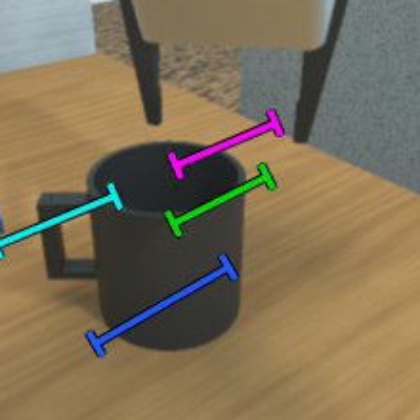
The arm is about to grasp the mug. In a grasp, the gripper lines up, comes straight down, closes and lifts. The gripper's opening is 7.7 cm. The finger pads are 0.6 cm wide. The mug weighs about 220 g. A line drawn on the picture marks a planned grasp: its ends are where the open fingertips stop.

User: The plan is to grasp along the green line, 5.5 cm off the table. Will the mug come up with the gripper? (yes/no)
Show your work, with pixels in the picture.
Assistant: Open fingertips: (173, 223) and (267, 176)
Way in: clear.
The fingers overlap it by 2.9 cm from their tips.
Width at the pads: 0.4 cm
Once gripped, the pads press on it head-on.
Weight: about 220 g
Center of mass: (157, 250), 4.4 cm horizontally from the middle of where it's gripped
The pads can hold that.
Answer: yes
